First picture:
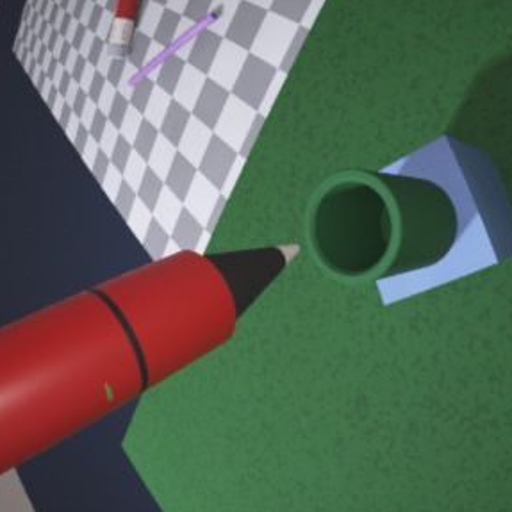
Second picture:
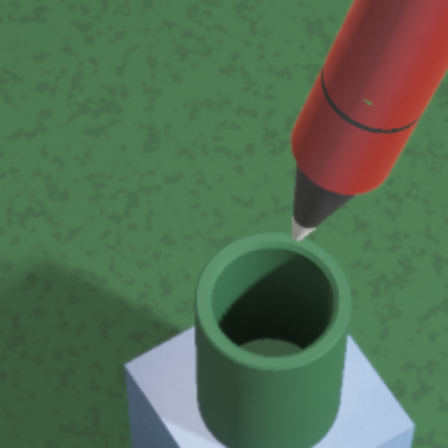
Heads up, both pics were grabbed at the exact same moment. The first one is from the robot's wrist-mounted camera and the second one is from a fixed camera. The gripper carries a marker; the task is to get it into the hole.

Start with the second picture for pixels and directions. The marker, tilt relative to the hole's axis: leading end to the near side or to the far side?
Near side
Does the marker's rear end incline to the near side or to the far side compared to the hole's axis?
Far side
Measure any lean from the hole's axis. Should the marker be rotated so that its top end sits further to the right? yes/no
no
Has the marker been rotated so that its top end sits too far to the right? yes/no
yes
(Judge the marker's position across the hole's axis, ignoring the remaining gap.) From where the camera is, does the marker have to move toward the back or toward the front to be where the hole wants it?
front
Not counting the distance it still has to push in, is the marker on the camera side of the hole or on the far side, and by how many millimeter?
On the far side, 1.1 mm.
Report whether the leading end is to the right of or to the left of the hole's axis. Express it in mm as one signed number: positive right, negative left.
+3.5
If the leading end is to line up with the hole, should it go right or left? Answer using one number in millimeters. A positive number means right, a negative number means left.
-3.5
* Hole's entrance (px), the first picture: (348,226)
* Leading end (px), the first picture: (296,248)
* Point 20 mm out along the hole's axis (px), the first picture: (294,229)
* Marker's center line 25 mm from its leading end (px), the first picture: (202,296)
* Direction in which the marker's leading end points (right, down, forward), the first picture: [0.65, -0.32, 0.69]
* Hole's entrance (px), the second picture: (272,299)
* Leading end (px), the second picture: (296,236)
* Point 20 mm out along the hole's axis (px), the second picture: (275,241)
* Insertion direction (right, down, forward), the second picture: [-0.01, 0.39, 0.92]
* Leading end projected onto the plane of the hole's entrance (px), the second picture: (293,294)
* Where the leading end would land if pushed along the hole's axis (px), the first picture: (350,242)
